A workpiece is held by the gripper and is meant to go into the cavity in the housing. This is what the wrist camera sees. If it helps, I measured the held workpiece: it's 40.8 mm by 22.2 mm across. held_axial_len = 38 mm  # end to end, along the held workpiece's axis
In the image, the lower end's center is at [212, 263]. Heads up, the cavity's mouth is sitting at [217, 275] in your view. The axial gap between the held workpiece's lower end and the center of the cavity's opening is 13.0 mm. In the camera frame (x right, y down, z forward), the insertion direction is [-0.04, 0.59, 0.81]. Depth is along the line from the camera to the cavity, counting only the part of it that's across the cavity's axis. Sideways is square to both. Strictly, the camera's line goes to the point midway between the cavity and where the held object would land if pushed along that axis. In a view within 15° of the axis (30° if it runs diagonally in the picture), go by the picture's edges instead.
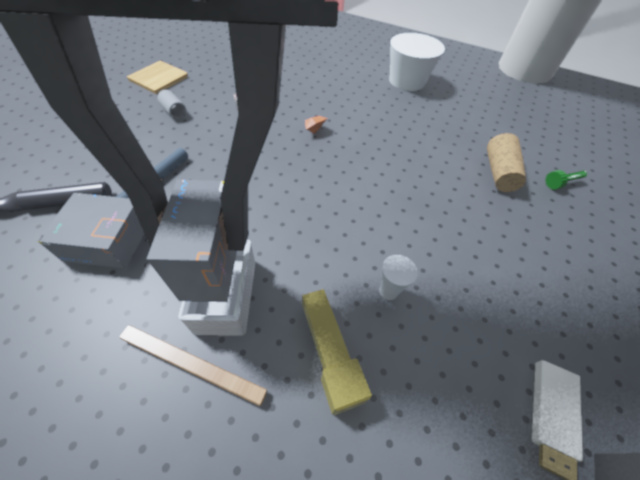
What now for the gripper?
It's lined up and straight, so push it straight in.

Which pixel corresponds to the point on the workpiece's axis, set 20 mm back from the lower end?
[202, 240]

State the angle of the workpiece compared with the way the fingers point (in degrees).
19

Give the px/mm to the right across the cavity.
2.0

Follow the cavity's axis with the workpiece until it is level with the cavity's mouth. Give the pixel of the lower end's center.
[218, 276]

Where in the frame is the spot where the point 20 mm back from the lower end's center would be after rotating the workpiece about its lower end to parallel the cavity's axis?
[202, 240]
